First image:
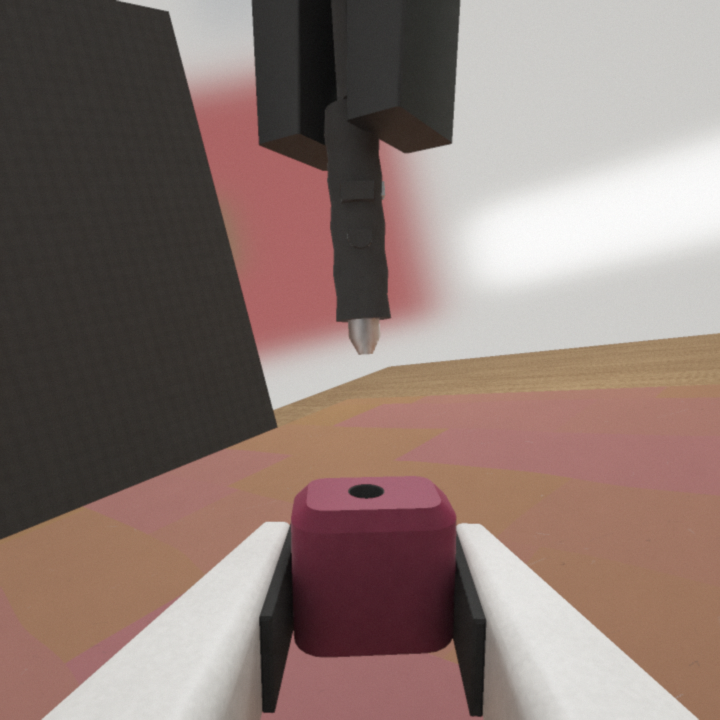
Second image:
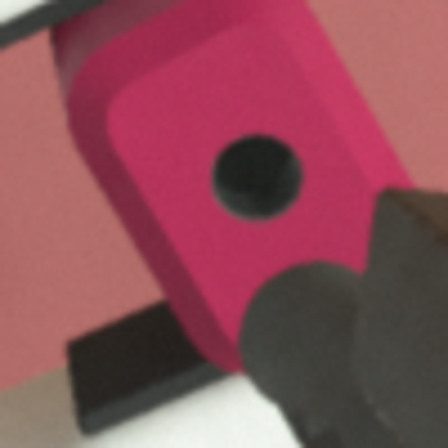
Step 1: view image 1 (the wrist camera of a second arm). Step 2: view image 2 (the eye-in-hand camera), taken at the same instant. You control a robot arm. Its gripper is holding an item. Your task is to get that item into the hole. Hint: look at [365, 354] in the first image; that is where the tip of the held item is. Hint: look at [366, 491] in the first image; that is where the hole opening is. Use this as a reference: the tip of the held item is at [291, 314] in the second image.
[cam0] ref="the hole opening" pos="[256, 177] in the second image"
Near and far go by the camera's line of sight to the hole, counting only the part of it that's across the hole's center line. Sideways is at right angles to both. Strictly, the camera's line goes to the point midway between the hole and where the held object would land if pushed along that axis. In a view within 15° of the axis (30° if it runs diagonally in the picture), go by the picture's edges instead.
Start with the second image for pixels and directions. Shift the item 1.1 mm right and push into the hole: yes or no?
No. Tilt the item's rear end 8° left and 4° away from the camera, pivoting on its tip. Then make that move, and guide it straight in.
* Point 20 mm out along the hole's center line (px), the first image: [366, 363]
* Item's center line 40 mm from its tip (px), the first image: [348, 80]
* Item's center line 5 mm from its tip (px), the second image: [316, 338]
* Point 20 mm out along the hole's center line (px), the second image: [307, 295]
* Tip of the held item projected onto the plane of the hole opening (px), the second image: [239, 184]
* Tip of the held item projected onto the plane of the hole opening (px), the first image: [365, 494]
